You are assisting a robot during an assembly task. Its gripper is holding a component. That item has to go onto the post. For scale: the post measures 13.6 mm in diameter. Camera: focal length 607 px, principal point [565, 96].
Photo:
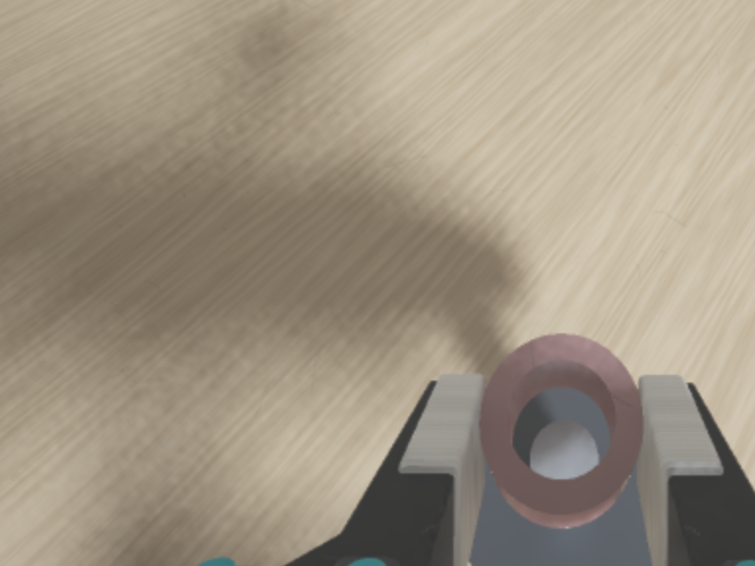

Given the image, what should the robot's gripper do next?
It's lined up and straight, so slide it straight on.
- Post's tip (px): [564, 457]
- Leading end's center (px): [561, 438]
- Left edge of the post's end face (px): [530, 457]
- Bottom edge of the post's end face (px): [564, 498]
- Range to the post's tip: 14.0 cm
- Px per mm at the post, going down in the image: 5.7
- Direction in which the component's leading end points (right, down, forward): [-0.01, 0.66, 0.75]

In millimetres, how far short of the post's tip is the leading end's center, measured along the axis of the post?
Unclear when looking along the axis: probably 3 to 19 mm. A side view would settle it.
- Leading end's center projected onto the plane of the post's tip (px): [561, 453]
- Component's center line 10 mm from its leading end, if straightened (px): [561, 425]
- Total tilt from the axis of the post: 0°
